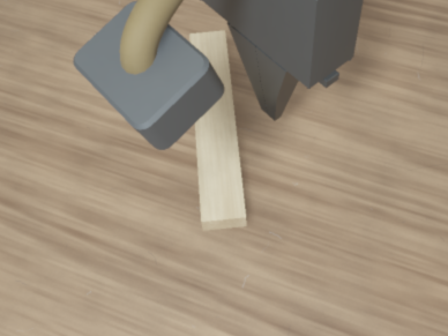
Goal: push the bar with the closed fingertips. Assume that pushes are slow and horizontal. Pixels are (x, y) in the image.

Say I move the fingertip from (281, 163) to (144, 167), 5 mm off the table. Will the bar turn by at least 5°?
Yes
